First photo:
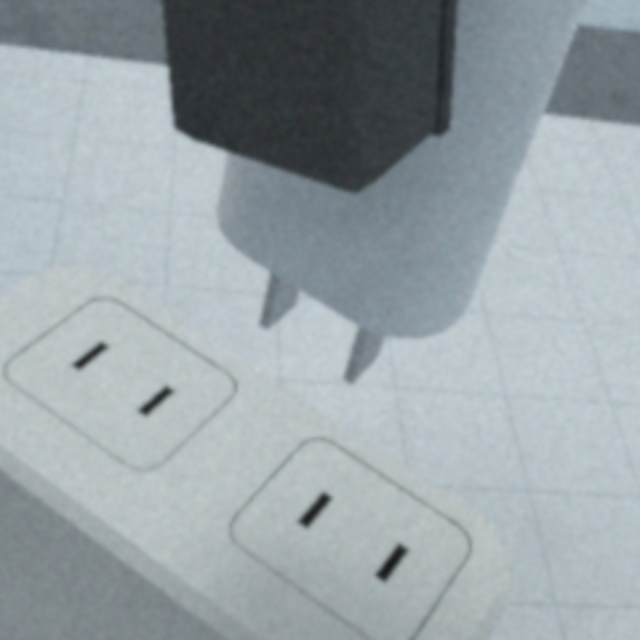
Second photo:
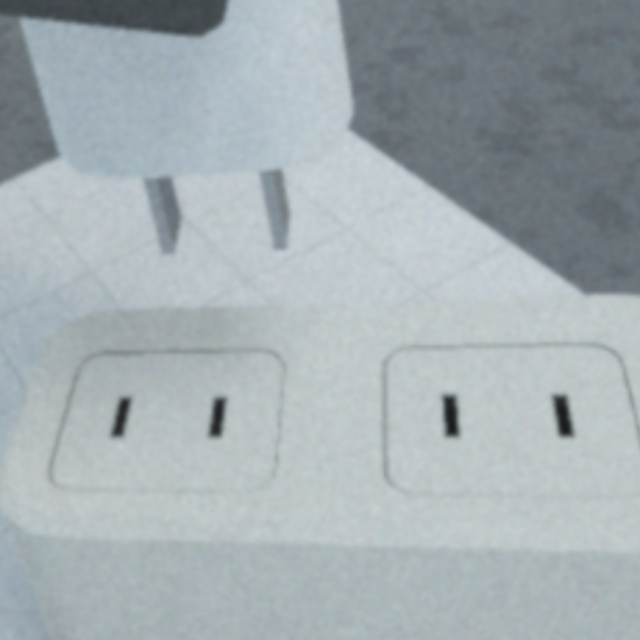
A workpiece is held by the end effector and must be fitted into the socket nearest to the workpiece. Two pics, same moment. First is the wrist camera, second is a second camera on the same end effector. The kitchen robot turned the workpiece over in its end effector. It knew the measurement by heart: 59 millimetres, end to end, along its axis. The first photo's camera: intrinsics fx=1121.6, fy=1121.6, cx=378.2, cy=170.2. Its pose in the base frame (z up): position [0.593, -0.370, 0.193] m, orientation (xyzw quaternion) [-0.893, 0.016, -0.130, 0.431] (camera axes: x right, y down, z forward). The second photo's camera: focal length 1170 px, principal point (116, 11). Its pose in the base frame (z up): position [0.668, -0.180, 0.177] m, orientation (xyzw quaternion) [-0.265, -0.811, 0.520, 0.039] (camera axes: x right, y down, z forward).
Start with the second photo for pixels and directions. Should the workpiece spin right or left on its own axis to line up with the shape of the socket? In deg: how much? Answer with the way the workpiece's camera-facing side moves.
0 degrees

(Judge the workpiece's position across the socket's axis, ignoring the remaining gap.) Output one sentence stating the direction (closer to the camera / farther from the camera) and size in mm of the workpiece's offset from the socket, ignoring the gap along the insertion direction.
The workpiece is 3.8 mm closer to the camera.

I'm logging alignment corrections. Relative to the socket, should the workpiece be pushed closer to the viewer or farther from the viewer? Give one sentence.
It should be pushed farther from the viewer.

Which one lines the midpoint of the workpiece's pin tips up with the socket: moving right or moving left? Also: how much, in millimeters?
Left, 12.0 mm

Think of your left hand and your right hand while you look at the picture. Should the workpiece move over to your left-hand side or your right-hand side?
It should move over to the left-hand side.
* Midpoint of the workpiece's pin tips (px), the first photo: (318, 343)
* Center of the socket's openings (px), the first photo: (353, 535)
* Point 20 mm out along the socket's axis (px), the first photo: (385, 443)
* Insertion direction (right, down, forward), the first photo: [-0.22, 0.77, 0.59]
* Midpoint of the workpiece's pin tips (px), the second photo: (227, 236)
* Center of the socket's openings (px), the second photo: (169, 416)
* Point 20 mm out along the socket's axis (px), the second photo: (137, 299)
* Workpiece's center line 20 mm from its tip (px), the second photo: (195, 89)
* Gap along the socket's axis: 29.1 mm
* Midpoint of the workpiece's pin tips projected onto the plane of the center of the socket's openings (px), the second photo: (266, 416)
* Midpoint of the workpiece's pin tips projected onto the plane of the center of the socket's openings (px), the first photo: (279, 485)

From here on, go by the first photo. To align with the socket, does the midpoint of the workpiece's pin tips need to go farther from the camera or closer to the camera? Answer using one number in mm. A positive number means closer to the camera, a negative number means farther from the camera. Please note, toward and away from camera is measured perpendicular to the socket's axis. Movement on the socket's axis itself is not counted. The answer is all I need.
4.2

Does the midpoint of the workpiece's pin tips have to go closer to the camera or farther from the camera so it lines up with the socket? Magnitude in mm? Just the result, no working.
Closer, 4.2 mm
